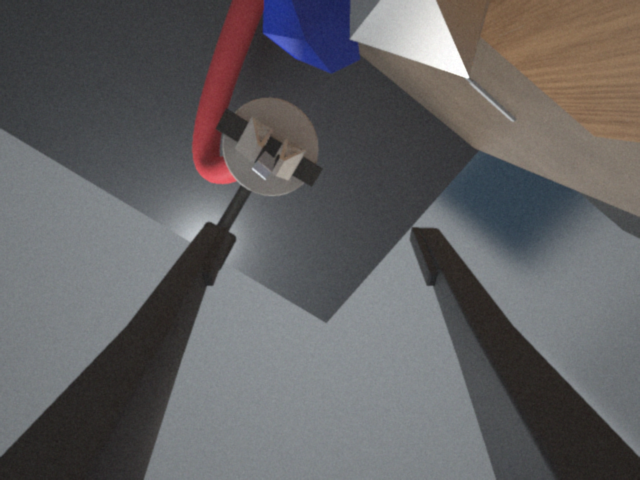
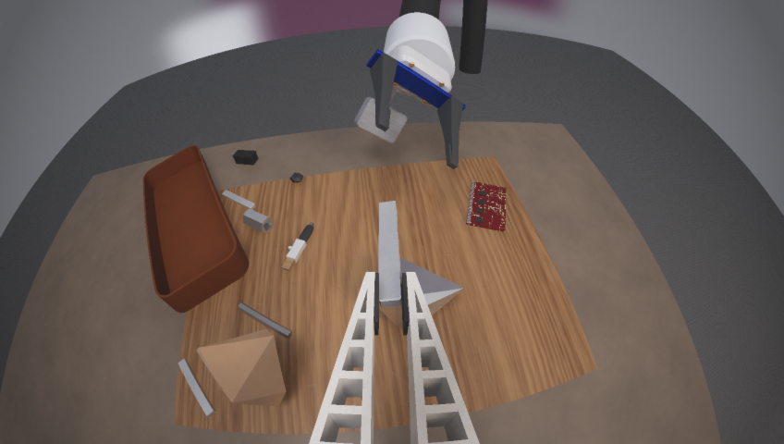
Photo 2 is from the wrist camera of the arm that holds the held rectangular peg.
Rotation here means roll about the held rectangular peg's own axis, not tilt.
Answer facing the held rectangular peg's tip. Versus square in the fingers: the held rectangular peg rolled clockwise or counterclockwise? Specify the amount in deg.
Clockwise, 9°
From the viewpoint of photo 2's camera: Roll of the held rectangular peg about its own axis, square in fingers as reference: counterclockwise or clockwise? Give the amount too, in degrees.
Counterclockwise, 9°
